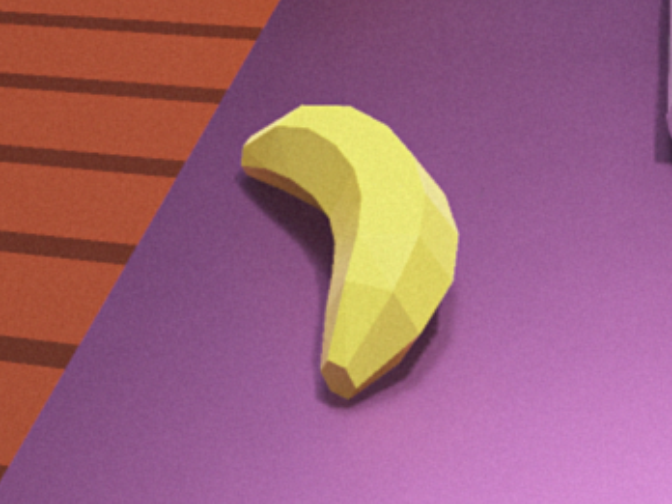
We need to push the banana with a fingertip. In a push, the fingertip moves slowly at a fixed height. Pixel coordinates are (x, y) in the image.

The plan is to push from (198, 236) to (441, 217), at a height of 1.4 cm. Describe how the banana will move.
It slides, and turns counterclockwise by about 25° (seen from above).
